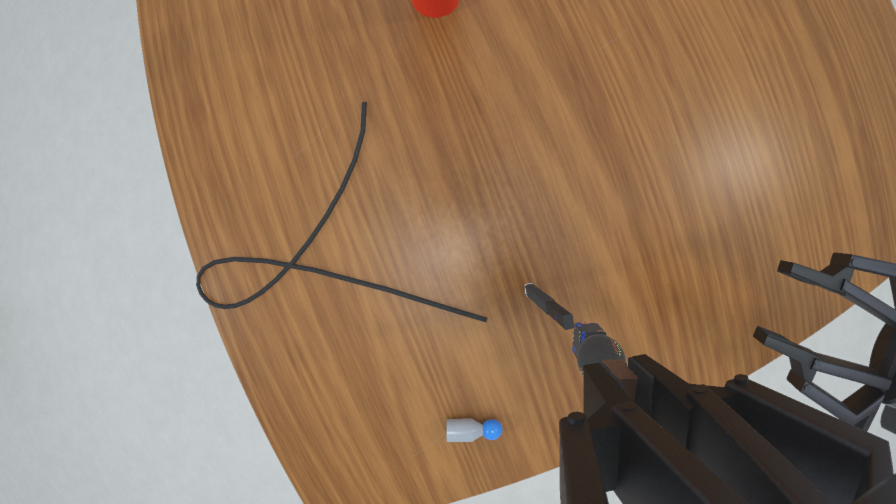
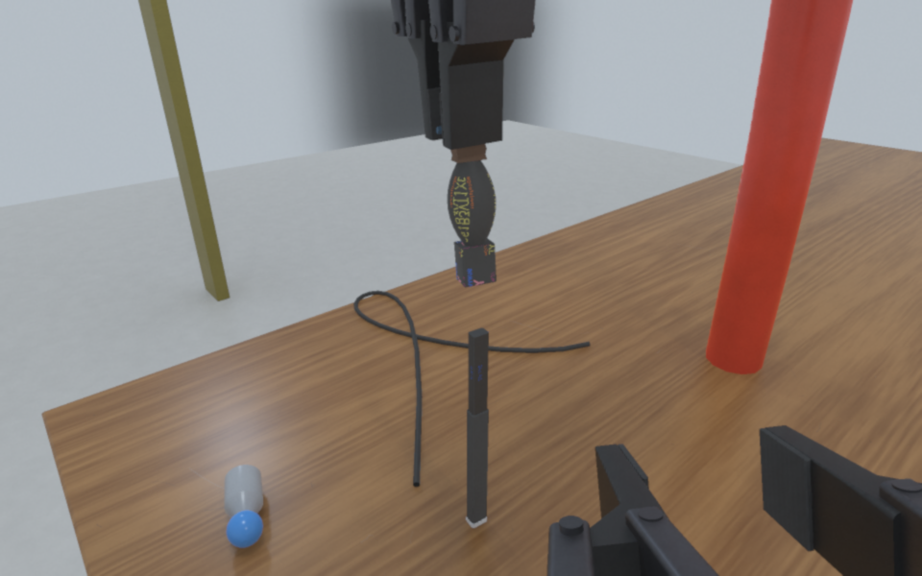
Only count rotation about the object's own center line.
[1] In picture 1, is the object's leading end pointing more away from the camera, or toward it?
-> Away
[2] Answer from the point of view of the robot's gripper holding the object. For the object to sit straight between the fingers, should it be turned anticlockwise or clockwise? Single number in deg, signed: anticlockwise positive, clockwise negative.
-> 8
